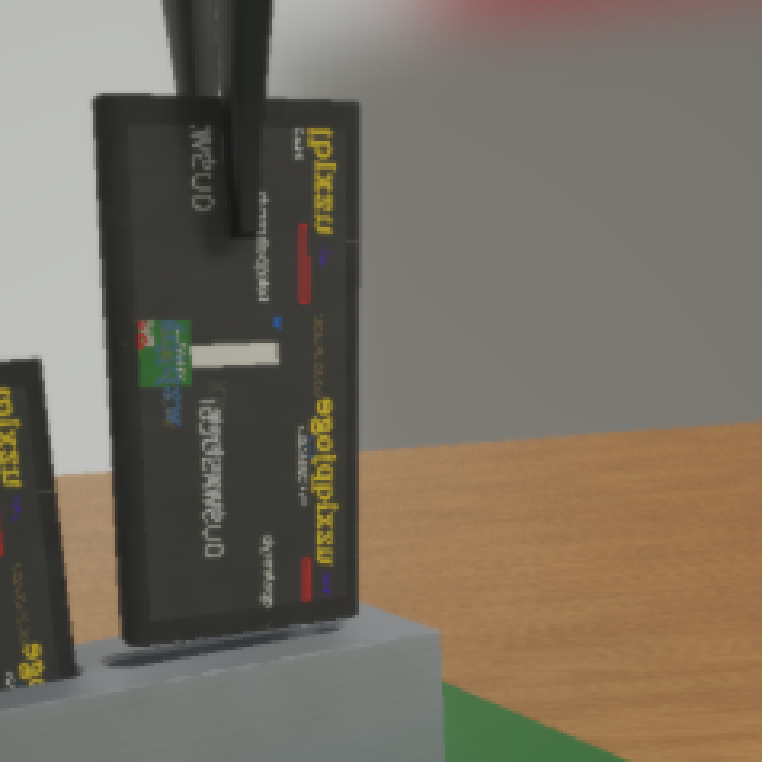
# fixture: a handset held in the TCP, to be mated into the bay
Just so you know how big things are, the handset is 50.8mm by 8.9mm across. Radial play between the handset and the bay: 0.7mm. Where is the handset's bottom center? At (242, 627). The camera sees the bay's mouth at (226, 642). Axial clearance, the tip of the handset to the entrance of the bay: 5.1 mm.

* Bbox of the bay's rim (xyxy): [106, 620, 340, 666]
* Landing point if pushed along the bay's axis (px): (244, 651)
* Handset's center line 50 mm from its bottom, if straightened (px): (223, 374)
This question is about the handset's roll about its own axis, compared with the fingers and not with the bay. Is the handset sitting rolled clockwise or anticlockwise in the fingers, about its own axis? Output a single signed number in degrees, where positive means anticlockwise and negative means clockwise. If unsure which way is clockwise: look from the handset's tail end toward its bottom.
-0.2
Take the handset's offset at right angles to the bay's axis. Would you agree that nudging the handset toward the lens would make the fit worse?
Yes
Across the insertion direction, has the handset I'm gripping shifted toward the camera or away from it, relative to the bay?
It has shifted toward the camera.
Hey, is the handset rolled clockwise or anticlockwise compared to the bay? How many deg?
0.0°
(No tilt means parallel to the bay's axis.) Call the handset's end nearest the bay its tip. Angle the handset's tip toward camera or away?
toward
